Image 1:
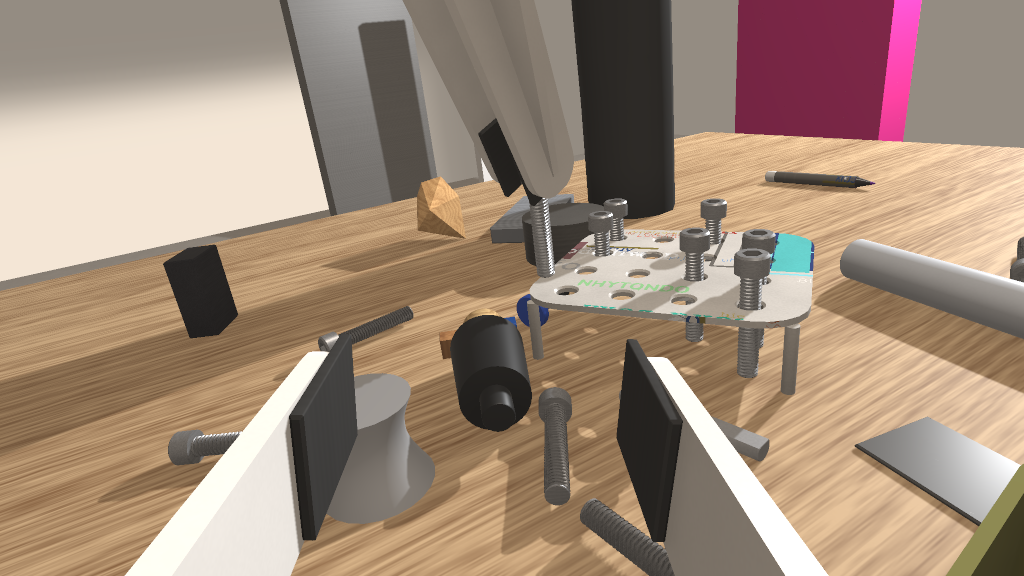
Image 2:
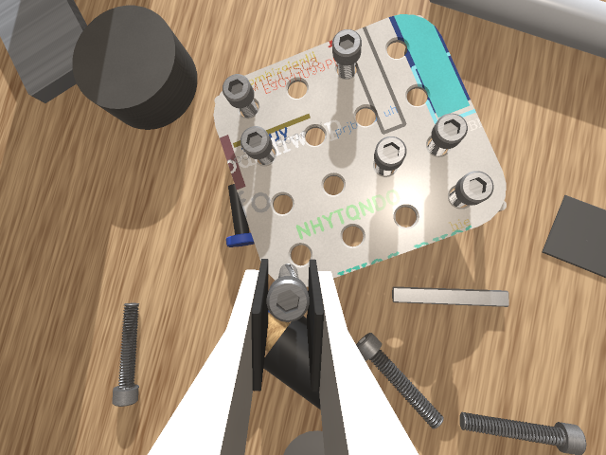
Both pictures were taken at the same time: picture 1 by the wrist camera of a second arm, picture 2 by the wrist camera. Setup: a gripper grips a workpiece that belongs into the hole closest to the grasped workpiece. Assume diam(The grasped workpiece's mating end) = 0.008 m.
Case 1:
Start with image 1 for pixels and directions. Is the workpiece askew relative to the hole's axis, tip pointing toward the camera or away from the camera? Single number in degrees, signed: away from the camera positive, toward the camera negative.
12
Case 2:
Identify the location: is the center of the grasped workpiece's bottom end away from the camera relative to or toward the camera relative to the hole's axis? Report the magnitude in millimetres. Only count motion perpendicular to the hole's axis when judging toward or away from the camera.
2.8 mm toward
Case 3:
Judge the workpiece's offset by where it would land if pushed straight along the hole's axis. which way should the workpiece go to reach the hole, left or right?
right
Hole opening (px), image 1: x=566, y=290
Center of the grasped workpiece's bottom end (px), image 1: x=546, y=273
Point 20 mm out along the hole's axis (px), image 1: x=562, y=247
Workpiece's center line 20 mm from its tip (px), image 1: x=541, y=232
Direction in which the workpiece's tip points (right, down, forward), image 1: [0.12, 0.82, 0.56]
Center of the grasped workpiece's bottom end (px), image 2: x=288, y=272
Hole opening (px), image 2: x=300, y=255
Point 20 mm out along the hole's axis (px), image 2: x=294, y=253
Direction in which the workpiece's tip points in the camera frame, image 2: [-0.04, -0.04, 1.00]
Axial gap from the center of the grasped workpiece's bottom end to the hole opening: 10.0 mm
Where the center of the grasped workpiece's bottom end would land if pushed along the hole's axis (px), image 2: x=291, y=272
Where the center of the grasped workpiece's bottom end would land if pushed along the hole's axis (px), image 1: x=548, y=294
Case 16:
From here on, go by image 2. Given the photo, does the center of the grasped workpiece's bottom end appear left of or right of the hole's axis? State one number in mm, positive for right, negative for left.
-3.8
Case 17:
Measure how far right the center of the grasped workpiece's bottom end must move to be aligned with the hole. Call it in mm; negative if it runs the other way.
3.8
